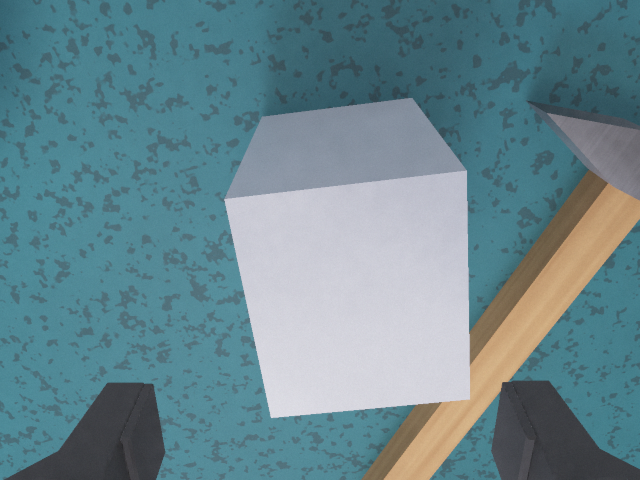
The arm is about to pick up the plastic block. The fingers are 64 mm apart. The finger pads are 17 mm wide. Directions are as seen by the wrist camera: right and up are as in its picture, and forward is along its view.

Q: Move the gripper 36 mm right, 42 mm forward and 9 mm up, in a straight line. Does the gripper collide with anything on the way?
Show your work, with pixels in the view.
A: Path of the gripper's tip: (327, 417) to (460, 333)
Height above the table: 120 mm to 78 mm
After 49 mm, a finger hits the plastic block at (322, 367).
Answer: Yes.
